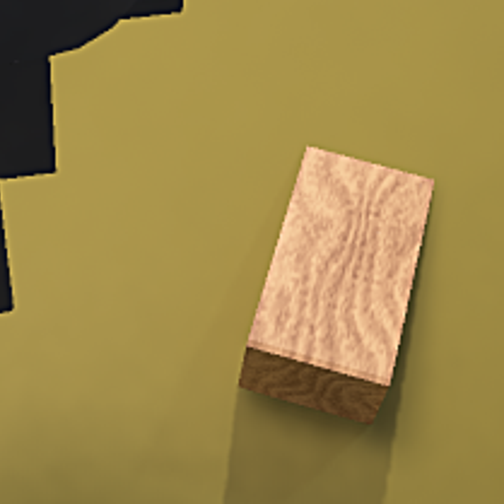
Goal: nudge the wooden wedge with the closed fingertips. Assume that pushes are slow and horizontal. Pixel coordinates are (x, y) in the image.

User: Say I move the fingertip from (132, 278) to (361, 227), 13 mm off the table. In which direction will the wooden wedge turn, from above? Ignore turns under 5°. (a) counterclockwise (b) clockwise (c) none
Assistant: b

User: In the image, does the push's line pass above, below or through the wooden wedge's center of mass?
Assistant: Above it
